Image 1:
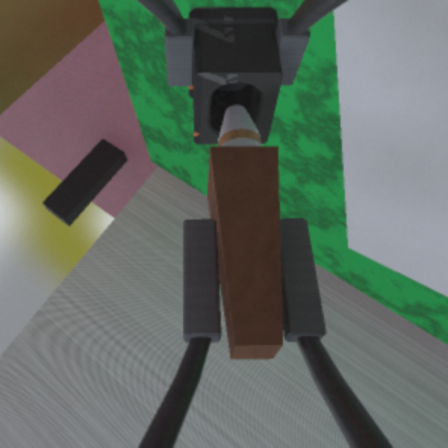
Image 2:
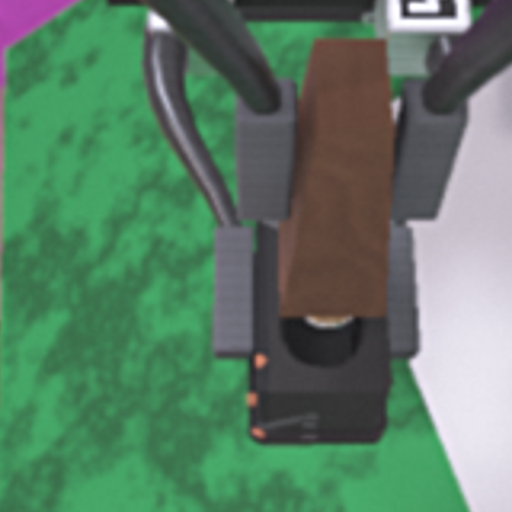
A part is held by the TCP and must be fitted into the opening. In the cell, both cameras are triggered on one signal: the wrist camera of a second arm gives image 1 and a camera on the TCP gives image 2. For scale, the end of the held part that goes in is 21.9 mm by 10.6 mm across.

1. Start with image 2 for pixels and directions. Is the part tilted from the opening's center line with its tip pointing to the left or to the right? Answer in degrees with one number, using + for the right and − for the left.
0.0
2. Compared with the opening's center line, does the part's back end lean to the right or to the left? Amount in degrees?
0.0°
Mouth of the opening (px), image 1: (234, 111)
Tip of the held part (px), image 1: (235, 117)
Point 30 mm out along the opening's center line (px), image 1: (243, 210)
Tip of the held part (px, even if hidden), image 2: (322, 295)
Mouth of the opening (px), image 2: (321, 299)
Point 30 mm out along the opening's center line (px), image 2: (334, 211)
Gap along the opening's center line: 0.0019 m
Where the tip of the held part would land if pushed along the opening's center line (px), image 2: (321, 299)
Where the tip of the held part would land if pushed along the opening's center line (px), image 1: (234, 111)
